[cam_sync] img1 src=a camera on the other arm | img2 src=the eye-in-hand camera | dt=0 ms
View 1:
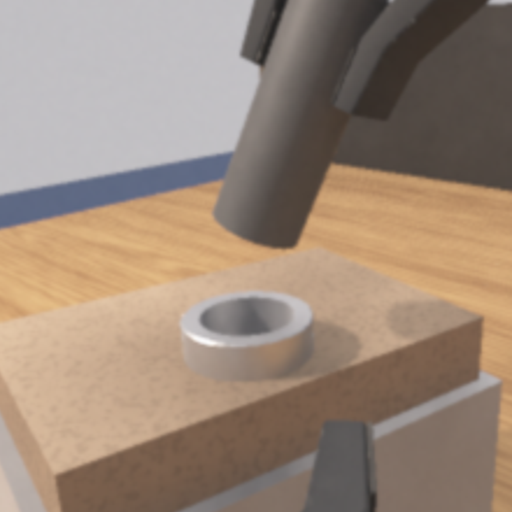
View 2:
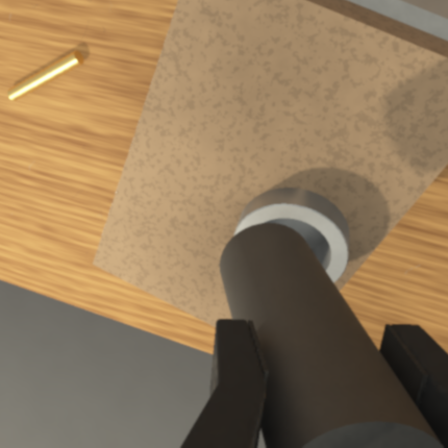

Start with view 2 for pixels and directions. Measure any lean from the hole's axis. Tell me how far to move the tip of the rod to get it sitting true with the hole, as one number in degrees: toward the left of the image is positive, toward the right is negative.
-19°

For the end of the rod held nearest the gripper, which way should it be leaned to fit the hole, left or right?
left

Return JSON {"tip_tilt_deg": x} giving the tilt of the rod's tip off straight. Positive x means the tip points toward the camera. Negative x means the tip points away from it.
{"tip_tilt_deg": -13}

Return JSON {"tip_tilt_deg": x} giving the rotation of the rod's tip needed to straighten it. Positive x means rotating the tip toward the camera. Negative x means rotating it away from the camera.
{"tip_tilt_deg": 13}

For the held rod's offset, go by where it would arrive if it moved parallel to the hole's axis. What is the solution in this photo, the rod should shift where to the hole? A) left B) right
B

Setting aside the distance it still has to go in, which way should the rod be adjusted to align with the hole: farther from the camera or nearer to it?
Farther
